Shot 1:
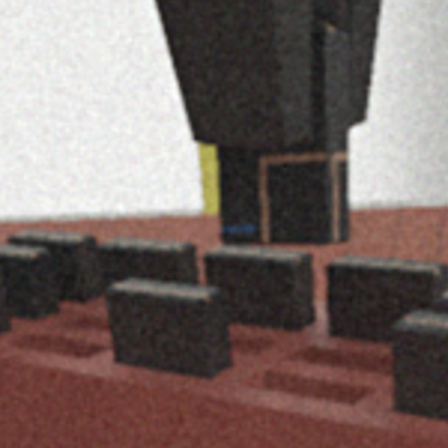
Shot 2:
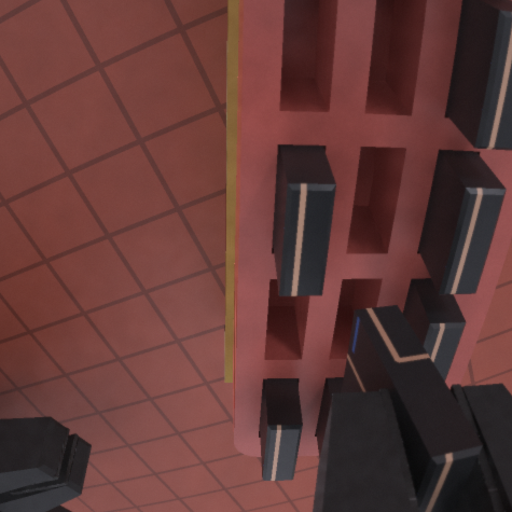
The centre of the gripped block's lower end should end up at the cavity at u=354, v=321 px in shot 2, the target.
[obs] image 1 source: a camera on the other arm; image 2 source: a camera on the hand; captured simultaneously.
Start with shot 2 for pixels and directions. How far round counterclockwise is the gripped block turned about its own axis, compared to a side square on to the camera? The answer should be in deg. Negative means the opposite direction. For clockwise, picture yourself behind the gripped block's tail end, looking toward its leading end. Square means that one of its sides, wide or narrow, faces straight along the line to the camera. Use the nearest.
-27

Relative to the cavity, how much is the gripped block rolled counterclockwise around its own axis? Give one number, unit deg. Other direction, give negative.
0

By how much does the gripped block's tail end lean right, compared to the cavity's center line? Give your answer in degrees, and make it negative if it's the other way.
9

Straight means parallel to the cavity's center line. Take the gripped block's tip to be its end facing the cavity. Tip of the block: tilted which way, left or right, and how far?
9° to the left

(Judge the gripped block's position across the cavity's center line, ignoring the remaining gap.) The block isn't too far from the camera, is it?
No, it isn't.

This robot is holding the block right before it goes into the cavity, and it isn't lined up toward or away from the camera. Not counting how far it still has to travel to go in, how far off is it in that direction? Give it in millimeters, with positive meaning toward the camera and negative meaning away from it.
+11 mm

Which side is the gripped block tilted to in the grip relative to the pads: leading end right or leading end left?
left
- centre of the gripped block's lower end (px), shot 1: (284, 244)
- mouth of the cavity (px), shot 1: (349, 360)
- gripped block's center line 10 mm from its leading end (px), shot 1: (282, 182)
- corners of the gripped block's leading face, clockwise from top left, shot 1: (226, 245), (246, 243), (345, 243), (326, 245)
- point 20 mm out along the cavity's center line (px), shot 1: (346, 246)
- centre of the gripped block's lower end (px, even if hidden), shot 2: (365, 355)
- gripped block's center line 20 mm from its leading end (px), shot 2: (407, 440)
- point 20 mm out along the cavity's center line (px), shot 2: (372, 392)
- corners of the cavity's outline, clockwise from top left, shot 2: (342, 278), (382, 278), (365, 358), (328, 359)
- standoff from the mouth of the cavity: 20 mm
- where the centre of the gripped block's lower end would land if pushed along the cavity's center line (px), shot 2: (346, 283)
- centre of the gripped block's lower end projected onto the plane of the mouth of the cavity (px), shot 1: (291, 358)

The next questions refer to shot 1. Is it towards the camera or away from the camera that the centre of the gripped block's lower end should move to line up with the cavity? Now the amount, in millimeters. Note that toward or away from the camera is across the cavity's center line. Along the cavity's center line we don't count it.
3 mm towards

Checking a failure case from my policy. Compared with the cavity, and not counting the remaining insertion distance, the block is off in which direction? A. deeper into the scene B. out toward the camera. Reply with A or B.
A
